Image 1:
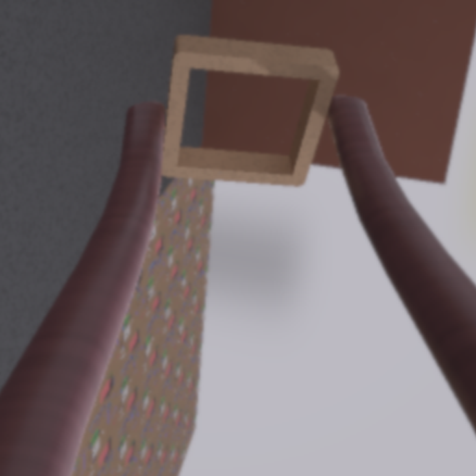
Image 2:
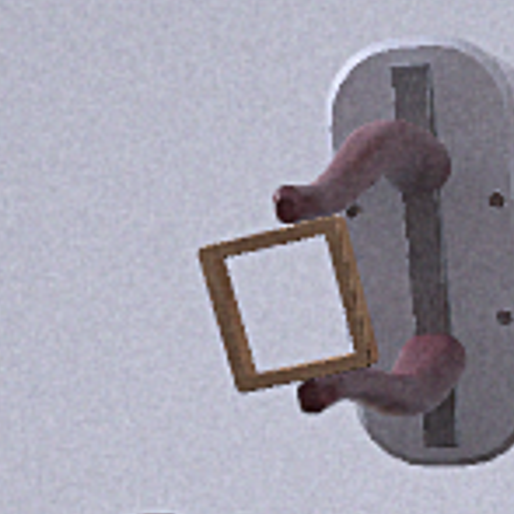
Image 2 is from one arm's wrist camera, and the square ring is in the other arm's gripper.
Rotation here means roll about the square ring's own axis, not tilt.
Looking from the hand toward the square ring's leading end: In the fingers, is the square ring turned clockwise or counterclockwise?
Clockwise

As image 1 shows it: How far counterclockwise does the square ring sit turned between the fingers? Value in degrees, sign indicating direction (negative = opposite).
-9

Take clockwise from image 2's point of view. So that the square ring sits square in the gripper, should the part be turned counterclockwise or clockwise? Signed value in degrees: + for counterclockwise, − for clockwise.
-9

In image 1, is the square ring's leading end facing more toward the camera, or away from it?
Away
